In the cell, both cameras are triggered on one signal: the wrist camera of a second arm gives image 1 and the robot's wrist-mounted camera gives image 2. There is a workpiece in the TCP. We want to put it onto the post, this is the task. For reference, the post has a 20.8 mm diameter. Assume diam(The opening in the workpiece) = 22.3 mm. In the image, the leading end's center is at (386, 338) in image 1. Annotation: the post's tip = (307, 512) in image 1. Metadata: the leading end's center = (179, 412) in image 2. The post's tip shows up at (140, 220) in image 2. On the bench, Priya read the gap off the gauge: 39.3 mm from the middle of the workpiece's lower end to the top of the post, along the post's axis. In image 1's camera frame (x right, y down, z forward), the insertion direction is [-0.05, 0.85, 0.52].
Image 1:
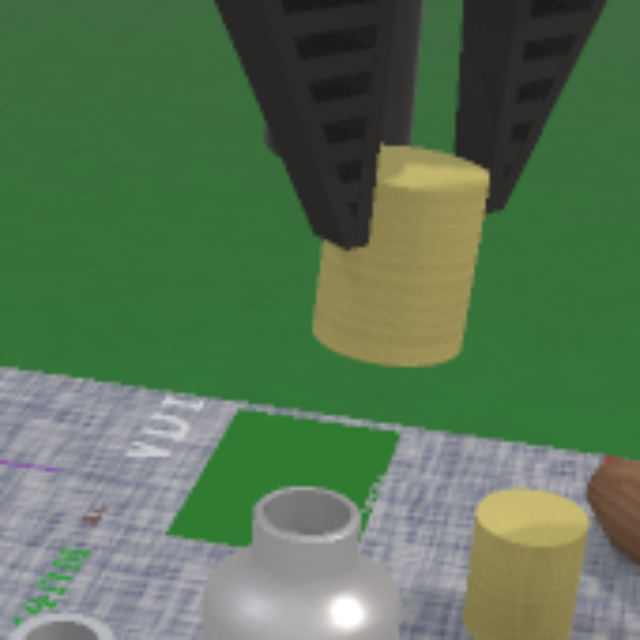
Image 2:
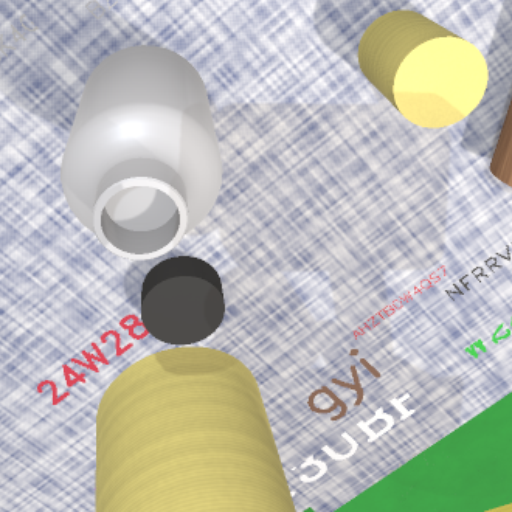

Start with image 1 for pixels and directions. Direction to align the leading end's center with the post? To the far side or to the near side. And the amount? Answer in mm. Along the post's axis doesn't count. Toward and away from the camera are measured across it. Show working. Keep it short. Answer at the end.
Image 1: leading end at (386, 338), post at (307, 512)
Image 2: leading end at (179, 412), post at (140, 220)
Let g be the gap along the axis, d the offset away from image 1's camera, and s the offset to the right in image 1
s ≈ 12.1 mm
In image 1 it looks 31.8 mm out along the axis: 0.86 g + 0.51 d - 0.01 s = 31.8
In image 2 it looks 29.8 mm out along the axis: 0.54 g - 0.68 d + 0.49 s = 29.8
Solving: g = 39.4 mm, d = -3.8 mm
Answer: Far side, 3.8 mm
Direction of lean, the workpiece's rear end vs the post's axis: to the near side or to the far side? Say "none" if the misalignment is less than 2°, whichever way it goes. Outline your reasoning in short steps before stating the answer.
If it were straight, the workpiece would be seen about 66° from end-on
It's seen about 69° from end-on
Its rear end leans 69 - 66 = 3° to the far side, so its leading end points to the near side
Answer: Far side
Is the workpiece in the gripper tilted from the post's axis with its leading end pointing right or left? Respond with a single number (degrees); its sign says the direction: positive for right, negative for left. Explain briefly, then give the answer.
Leading end at (386, 338)
30 mm back along its center line: (410, 173)
If it were straight, that would be at (400, 175)
The difference has a component of 10.5 px right
At about 5.95 px/mm, that's 10.5 / 5.95 = 1.8 mm
Its rear end leans asin(1.8 / 30) = 3° that way, so its leading end points left
Answer: -3
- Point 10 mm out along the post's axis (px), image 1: (310, 467)
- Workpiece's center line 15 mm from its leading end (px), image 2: (192, 503)
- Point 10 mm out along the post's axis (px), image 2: (139, 248)
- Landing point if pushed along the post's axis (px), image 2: (173, 260)
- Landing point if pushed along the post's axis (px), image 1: (370, 526)
